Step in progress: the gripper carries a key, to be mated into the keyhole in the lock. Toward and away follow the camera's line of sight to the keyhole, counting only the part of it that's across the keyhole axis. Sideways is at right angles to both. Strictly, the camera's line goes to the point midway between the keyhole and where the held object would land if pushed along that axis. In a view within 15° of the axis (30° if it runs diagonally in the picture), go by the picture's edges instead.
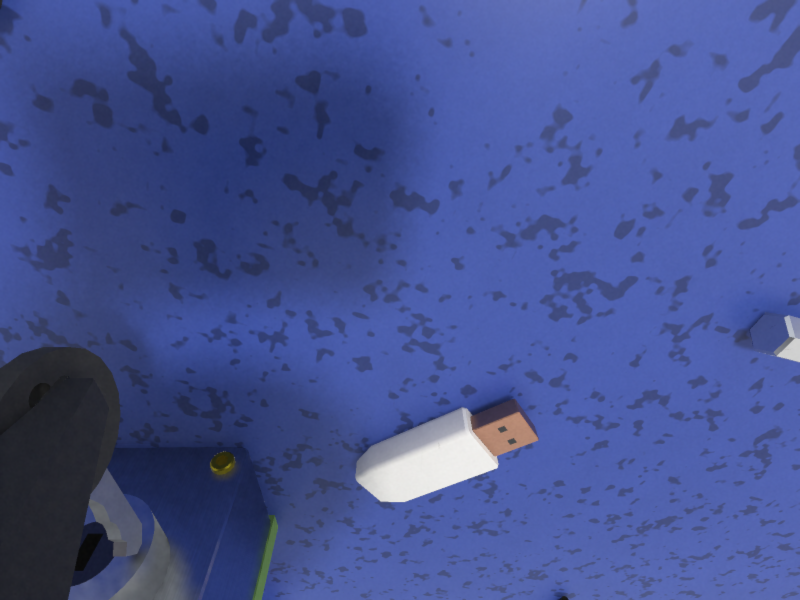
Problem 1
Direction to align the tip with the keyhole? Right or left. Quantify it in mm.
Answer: Left, 6 mm
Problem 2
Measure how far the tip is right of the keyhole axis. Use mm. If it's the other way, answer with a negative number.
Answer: 6
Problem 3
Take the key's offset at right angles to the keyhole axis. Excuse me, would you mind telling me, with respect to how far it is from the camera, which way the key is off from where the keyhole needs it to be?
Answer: Too near the camera
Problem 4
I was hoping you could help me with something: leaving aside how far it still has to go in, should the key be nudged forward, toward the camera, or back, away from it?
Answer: back
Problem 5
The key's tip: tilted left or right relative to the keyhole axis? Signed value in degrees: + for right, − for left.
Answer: 0.0
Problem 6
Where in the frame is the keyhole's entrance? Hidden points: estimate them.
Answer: (85, 551)
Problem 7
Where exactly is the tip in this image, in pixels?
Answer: (133, 548)
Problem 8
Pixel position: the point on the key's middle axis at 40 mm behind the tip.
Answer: (32, 403)
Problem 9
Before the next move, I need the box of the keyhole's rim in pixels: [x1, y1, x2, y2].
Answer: [66, 533, 103, 571]
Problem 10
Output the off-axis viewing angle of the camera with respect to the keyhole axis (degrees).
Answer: 40.1°
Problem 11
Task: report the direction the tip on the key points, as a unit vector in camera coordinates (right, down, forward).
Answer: [0.00, 0.82, 0.57]
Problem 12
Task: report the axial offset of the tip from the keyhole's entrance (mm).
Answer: 1 mm
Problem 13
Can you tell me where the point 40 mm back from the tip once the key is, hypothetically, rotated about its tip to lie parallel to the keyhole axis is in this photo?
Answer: (32, 403)
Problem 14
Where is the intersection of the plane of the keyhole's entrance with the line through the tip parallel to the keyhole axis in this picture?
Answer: (135, 552)
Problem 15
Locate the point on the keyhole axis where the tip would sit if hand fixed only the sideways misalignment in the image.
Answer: (82, 548)
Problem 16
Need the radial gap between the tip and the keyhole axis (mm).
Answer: 10 mm
